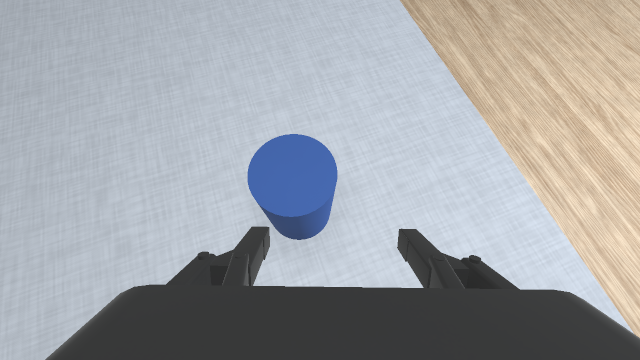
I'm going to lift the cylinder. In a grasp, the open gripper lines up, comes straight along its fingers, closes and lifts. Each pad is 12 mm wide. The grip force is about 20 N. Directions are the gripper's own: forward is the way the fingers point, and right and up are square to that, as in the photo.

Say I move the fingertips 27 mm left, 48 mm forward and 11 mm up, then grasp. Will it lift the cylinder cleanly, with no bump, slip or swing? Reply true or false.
true

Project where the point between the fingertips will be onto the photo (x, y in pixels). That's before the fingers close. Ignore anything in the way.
(293, 193)

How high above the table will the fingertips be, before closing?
79 mm
